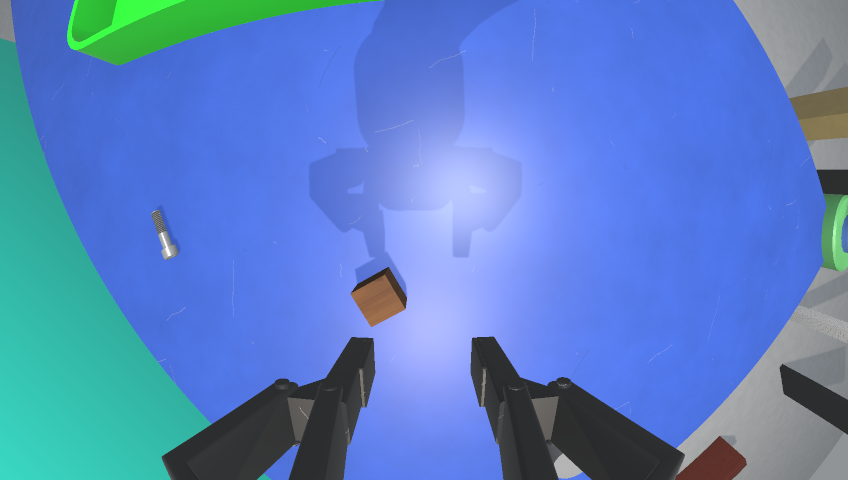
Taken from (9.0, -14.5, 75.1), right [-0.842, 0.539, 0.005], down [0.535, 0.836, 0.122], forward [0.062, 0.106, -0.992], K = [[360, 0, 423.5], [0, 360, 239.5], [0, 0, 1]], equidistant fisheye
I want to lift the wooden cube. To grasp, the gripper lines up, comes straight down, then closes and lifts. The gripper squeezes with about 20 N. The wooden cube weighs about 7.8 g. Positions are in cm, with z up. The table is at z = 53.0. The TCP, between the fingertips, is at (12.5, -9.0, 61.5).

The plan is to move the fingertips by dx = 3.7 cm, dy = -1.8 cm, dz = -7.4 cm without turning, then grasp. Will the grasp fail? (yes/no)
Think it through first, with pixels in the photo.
Open fingertips: (325, 310) and (388, 311)
Their height above the table: 1.1 cm
Way in: a finger hits the wooden cube at (387, 318).
Answer: yes

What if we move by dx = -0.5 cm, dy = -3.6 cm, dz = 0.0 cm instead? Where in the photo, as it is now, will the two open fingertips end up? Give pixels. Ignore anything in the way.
(333, 279) and (434, 279)

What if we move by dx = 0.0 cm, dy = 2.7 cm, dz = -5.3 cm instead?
(413, 352) and (482, 350)
